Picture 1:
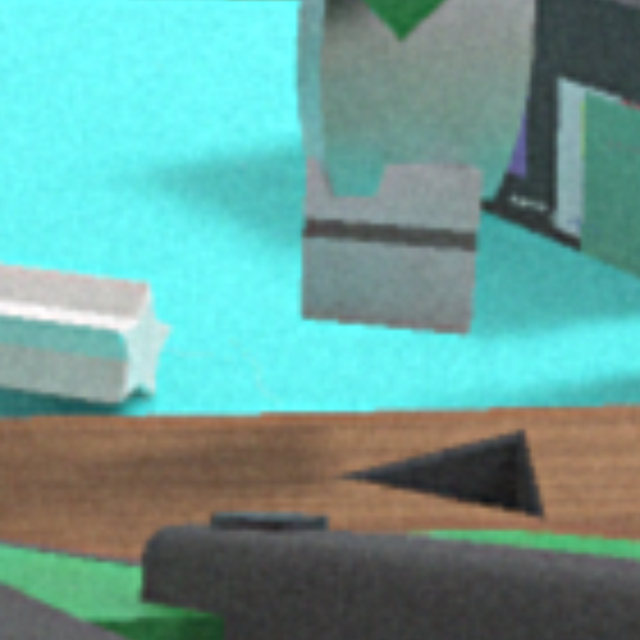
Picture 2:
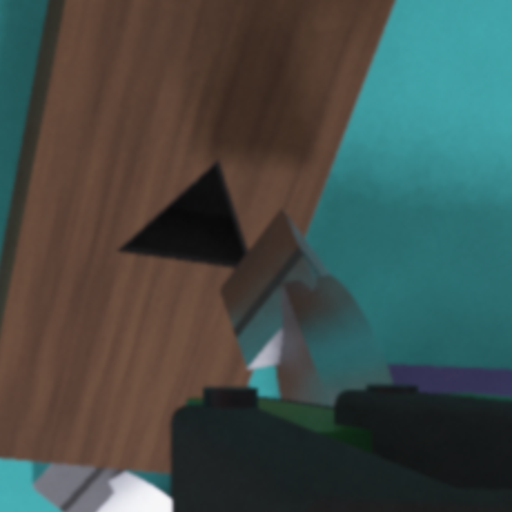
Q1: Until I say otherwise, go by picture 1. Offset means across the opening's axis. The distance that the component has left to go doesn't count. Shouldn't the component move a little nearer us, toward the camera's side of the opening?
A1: Yes
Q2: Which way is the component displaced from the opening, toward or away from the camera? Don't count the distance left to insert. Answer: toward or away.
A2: away
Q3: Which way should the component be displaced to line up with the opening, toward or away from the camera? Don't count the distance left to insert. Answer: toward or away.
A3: toward
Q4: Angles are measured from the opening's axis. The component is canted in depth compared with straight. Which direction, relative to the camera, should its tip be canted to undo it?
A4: Away from the camera
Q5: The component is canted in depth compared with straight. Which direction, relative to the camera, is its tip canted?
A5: Toward the camera
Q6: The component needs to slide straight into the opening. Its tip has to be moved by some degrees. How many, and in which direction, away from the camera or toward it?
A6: 10 degrees, away from the camera.
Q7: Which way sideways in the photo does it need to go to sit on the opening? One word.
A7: right
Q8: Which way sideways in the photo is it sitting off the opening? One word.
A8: left
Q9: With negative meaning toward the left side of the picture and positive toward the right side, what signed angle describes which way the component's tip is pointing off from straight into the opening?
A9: -3°
